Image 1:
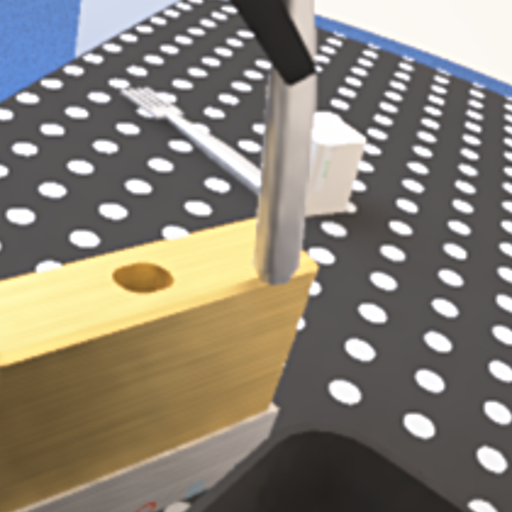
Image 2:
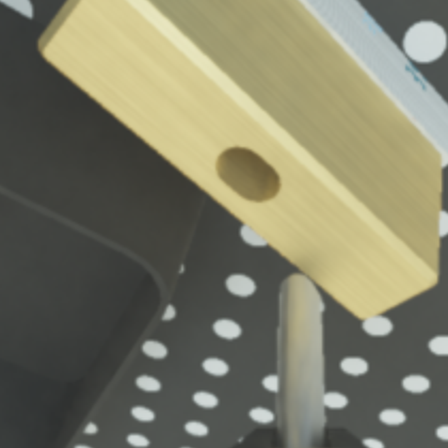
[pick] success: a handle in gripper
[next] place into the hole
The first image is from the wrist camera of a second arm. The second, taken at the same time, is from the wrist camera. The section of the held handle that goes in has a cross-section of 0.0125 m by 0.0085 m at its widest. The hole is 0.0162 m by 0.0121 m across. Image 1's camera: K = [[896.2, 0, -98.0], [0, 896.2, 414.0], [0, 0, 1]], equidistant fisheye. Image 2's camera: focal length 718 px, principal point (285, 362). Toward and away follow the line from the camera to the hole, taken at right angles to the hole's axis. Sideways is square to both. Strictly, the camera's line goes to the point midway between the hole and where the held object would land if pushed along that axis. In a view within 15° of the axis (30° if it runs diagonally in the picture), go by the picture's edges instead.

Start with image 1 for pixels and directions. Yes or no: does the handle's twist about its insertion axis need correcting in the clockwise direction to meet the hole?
No
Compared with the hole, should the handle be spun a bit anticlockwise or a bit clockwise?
anticlockwise
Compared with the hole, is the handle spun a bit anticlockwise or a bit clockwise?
clockwise
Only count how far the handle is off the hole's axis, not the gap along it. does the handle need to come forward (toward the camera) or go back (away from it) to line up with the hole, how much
forward, 14.7 mm
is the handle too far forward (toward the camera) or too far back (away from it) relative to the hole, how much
too far back, 14.7 mm
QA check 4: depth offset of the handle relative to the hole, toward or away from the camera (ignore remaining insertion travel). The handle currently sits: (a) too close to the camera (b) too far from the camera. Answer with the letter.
b
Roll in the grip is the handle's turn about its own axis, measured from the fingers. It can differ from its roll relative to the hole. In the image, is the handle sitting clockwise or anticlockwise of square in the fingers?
anticlockwise
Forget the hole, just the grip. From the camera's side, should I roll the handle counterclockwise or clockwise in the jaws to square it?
clockwise
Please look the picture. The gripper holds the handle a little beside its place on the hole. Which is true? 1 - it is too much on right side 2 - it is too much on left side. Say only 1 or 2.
1
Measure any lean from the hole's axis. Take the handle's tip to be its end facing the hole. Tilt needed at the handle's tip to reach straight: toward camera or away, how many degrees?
Away, 8°
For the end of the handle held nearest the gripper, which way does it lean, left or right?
left
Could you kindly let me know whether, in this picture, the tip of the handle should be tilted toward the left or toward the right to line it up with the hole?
The tip should be tilted toward the left.
